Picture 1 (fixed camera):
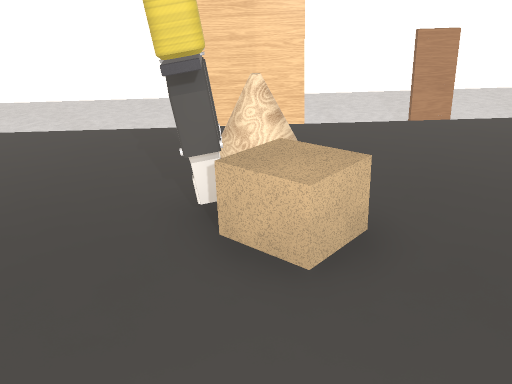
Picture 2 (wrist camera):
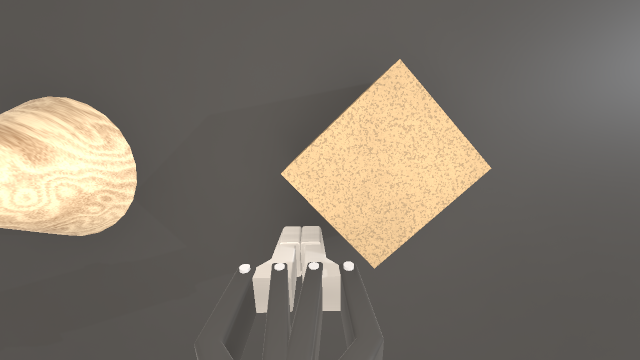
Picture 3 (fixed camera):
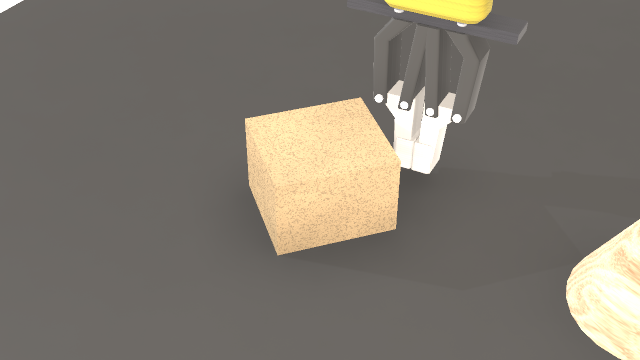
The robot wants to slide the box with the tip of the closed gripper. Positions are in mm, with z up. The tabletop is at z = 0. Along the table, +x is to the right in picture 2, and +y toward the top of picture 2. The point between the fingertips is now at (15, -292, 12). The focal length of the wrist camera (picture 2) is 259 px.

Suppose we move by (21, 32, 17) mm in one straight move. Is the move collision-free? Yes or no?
No

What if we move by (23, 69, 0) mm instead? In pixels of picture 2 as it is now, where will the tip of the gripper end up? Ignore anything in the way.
(344, 122)

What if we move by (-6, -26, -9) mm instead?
(294, 274)

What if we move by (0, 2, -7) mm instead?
(303, 234)
